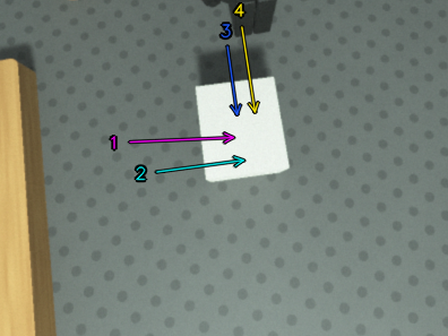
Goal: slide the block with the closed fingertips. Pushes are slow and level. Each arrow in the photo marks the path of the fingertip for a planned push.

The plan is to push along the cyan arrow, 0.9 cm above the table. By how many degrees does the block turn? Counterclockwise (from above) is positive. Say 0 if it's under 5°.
30
